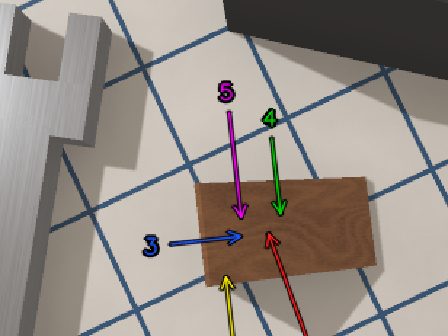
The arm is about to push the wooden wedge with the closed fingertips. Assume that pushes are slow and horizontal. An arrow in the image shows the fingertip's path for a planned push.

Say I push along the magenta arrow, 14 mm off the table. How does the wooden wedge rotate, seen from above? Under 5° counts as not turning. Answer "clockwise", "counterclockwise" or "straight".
counterclockwise
